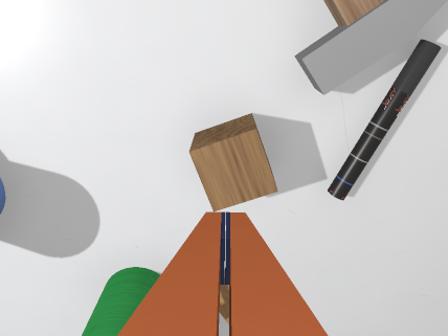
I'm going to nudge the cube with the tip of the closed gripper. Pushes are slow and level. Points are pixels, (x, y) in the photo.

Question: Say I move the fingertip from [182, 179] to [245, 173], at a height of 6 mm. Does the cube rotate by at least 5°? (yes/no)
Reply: yes
